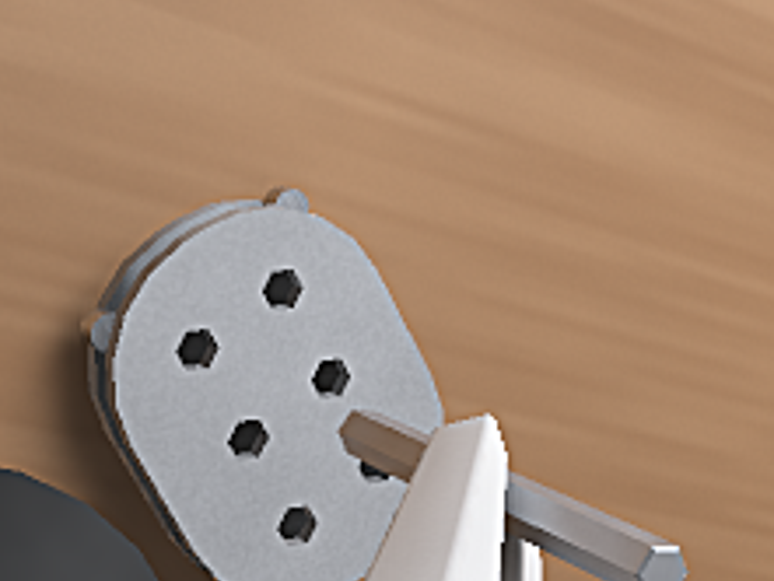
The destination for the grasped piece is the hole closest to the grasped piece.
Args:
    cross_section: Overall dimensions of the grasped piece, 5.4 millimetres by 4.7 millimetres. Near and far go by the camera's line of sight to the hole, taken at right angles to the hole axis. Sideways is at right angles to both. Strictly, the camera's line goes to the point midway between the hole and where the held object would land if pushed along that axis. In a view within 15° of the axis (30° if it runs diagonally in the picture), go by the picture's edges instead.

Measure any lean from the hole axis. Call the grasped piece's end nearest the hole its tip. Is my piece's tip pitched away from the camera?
Yes.

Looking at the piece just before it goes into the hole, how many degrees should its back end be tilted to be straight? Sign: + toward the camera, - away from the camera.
-3°

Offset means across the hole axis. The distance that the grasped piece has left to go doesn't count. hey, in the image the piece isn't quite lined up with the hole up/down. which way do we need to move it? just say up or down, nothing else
up

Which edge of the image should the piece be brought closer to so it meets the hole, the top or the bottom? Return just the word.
top
